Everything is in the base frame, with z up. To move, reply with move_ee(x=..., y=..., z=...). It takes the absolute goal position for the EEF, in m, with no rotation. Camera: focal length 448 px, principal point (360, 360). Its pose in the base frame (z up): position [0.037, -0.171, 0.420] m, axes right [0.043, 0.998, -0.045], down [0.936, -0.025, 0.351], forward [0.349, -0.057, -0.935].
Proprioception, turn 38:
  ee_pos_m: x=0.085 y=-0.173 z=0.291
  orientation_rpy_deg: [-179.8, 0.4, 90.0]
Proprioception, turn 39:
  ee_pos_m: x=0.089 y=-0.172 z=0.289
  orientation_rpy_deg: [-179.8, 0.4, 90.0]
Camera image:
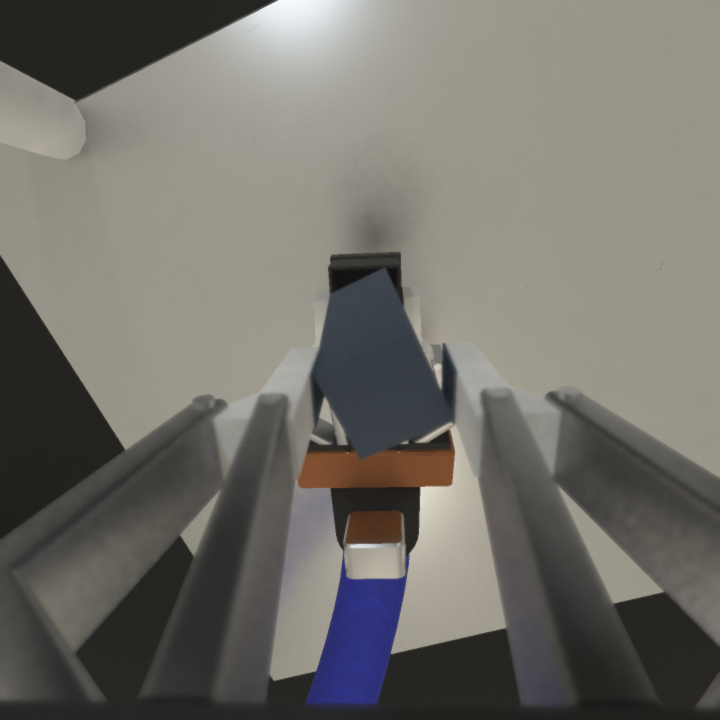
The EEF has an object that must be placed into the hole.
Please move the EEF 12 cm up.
move_ee(x=0.089, y=-0.172, z=0.409)
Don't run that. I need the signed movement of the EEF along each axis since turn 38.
x=0.004 y=0.001 z=-0.002
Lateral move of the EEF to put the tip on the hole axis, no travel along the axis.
move_ee(x=0.089, y=-0.175, z=0.289)
